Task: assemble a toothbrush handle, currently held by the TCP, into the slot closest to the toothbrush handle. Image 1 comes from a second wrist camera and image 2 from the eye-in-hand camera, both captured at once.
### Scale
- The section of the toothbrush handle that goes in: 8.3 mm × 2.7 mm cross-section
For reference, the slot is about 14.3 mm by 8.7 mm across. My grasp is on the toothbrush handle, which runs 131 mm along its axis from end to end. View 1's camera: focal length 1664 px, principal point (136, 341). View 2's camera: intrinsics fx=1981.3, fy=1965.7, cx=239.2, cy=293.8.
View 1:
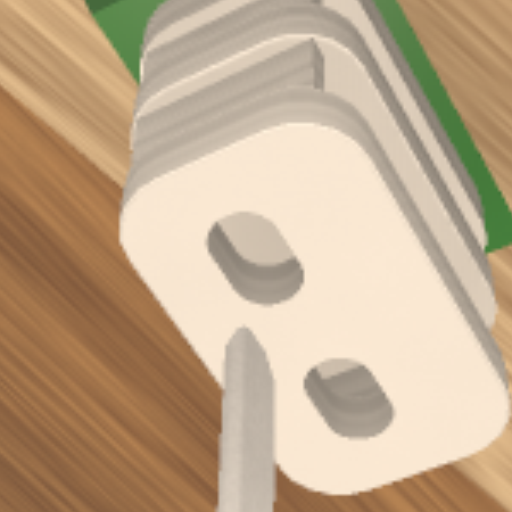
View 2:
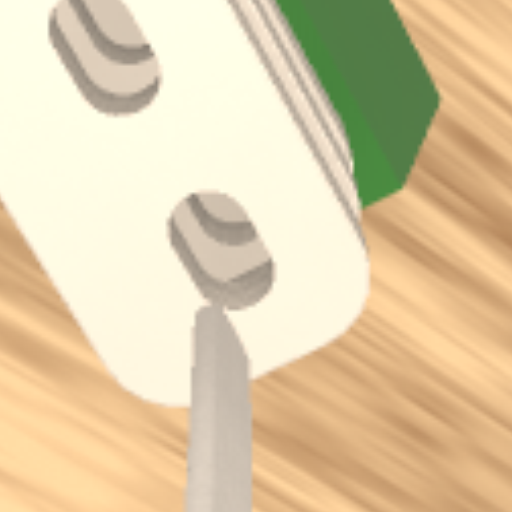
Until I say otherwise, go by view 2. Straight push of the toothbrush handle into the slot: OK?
Yes. It's lined up and straight, so push it straight in.
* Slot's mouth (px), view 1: (255, 259)
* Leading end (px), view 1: (250, 342)
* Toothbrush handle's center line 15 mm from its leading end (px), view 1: (248, 438)
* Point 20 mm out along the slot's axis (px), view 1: (252, 373)
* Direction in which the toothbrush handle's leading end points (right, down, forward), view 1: [0.07, -0.65, 0.76]
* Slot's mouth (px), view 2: (221, 251)
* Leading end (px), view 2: (222, 325)
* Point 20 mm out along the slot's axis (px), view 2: (220, 325)
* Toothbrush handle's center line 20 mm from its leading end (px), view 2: (221, 413)
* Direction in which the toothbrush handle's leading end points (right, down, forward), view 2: [0.00, -0.38, 0.92]
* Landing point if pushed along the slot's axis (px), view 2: (223, 263)
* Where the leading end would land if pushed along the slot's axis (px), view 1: (253, 250)
